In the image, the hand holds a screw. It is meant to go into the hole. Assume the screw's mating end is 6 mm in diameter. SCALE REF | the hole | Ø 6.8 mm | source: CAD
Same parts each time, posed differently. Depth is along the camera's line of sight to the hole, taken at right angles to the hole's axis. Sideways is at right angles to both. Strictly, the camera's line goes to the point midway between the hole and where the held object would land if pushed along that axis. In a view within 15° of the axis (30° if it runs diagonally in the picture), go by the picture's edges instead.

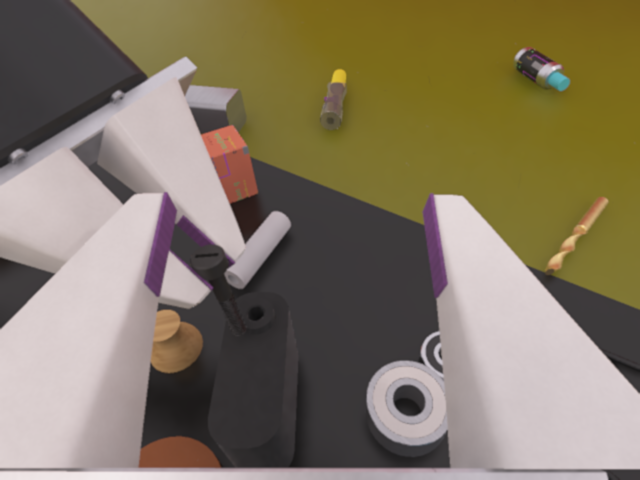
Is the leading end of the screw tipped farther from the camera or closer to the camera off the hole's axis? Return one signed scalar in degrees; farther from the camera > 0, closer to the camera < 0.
-4.9

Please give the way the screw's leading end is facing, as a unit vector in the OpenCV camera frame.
[0.12, 0.72, 0.68]

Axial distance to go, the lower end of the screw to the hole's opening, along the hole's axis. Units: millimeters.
0 mm

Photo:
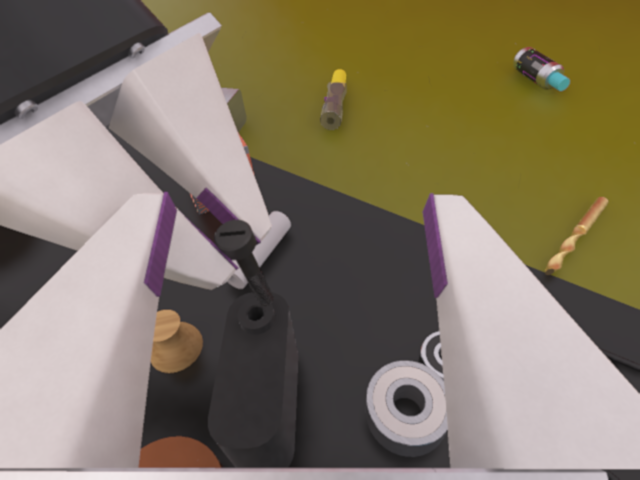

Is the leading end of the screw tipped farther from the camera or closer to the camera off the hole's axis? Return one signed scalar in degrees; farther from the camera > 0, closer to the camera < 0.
5.5

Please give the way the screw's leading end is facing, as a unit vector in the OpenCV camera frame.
[0.13, 0.58, 0.81]

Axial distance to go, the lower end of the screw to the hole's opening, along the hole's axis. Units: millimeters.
14 mm

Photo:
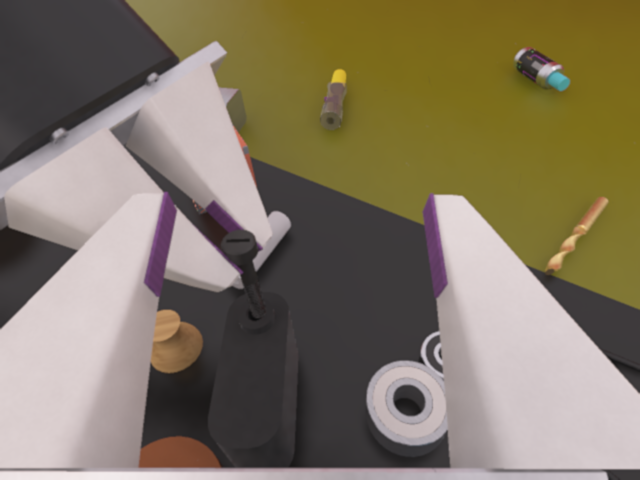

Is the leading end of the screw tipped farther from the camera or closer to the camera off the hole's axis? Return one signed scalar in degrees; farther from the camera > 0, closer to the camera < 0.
-0.4

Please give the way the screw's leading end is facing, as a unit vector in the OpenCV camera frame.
[0.06, 0.69, 0.73]

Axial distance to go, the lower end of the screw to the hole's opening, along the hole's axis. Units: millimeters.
2 mm

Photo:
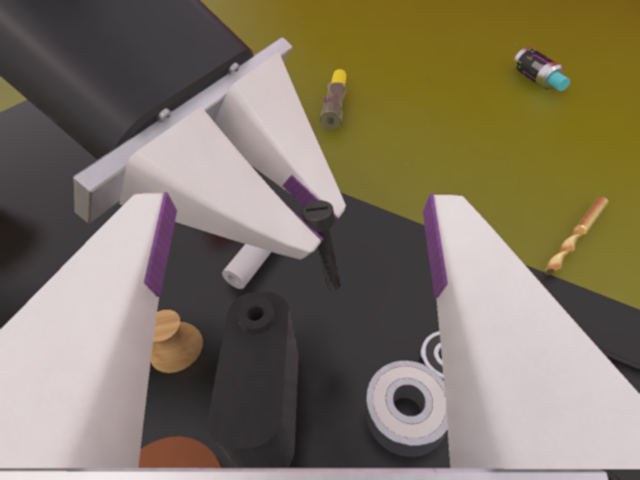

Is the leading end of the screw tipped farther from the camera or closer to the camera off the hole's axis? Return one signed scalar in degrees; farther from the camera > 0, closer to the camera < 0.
-5.2

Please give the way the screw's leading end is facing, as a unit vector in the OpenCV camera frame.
[0.16, 0.72, 0.67]

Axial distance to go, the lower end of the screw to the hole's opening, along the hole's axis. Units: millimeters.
1 mm

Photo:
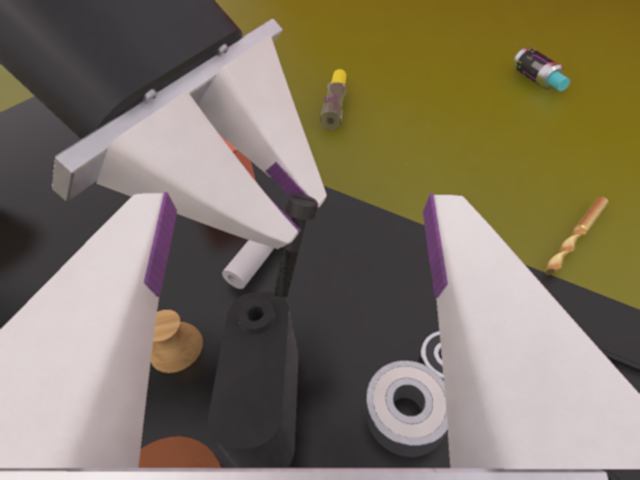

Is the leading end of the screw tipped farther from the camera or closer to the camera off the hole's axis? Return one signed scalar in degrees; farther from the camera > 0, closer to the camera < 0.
-17.0

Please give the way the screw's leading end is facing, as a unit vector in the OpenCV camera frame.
[-0.24, 0.88, 0.40]

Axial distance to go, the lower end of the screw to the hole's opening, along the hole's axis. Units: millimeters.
5 mm

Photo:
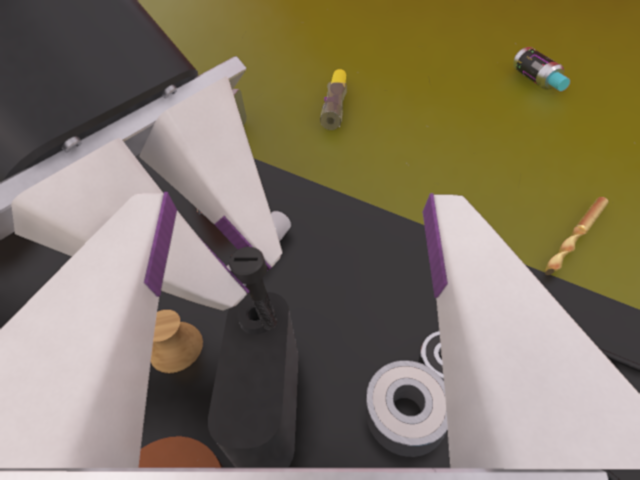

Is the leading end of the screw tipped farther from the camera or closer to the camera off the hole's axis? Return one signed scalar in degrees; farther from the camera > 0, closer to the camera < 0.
2.1

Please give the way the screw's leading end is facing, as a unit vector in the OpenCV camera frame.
[0.09, 0.64, 0.76]

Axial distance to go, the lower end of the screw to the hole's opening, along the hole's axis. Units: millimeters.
0 mm

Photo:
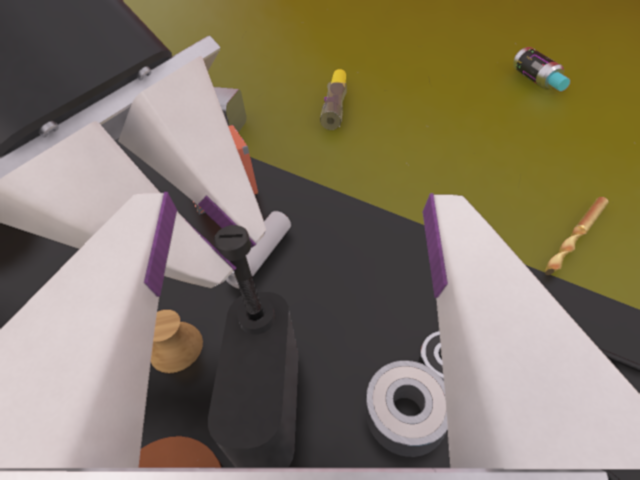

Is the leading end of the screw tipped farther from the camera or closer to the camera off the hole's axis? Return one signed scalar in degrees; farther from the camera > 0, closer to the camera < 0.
0.0

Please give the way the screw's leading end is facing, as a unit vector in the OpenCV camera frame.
[0.06, 0.68, 0.73]

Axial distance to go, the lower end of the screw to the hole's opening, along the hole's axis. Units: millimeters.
4 mm

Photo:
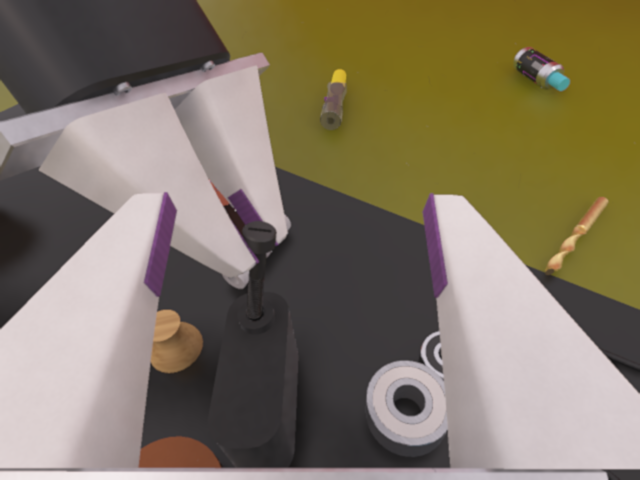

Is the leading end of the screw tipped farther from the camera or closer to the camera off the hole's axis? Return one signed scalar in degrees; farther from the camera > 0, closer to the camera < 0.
-4.0

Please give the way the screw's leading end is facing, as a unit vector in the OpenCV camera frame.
[-0.15, 0.78, 0.61]

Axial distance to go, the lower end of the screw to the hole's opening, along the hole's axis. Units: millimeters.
3 mm
